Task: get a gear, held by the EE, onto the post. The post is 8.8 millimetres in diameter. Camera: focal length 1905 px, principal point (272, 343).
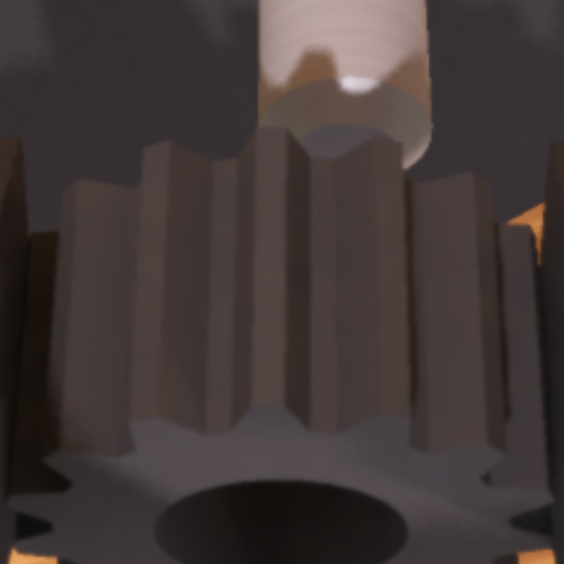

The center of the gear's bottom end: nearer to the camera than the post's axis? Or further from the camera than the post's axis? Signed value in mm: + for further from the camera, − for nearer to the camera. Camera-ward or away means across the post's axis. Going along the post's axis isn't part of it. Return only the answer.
-3.2

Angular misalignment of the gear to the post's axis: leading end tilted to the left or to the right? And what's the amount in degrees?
Right, 0.3 degrees

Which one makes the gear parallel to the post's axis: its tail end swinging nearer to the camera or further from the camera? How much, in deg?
Nearer, 2.2 degrees

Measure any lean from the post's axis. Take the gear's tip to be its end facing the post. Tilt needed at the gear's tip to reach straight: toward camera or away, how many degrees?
Away, 2.2°

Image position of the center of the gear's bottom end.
(283, 278)

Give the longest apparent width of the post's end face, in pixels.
111 px

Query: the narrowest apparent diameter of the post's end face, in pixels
67 px

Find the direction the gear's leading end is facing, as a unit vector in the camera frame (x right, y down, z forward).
[0.01, -0.87, 0.49]

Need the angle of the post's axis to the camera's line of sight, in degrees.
52.6 degrees

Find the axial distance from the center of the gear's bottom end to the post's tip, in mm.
9.4 mm

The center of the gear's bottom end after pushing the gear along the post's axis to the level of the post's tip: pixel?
(283, 119)

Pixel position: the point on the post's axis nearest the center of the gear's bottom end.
(348, 315)
